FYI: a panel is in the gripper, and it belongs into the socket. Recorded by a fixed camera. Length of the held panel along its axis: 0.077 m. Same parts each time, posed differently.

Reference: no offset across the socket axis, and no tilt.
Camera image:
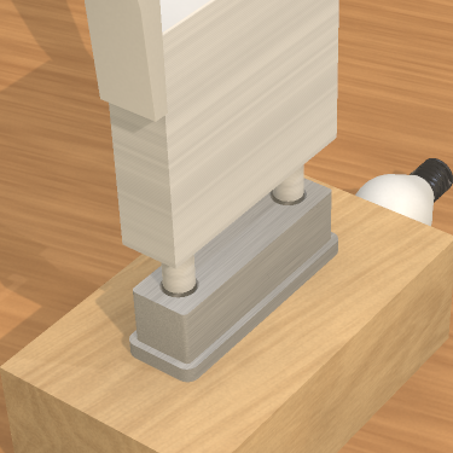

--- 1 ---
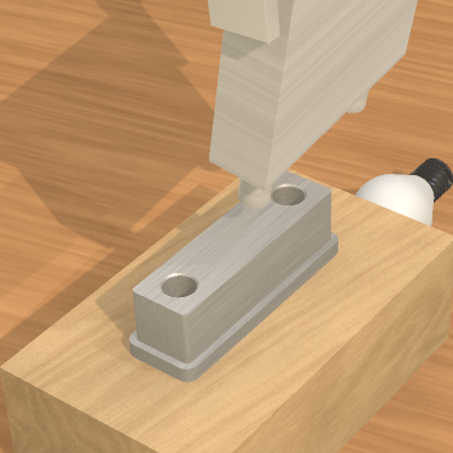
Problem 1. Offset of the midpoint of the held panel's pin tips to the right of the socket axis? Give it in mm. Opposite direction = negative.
18
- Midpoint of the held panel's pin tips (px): x=303, y=149
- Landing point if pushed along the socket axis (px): x=303, y=190

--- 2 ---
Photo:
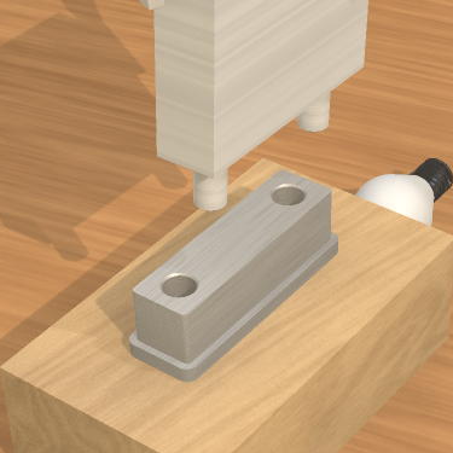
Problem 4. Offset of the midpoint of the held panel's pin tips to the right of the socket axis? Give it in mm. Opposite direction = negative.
8
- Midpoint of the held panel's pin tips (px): x=263, y=163
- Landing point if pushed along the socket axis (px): x=264, y=217
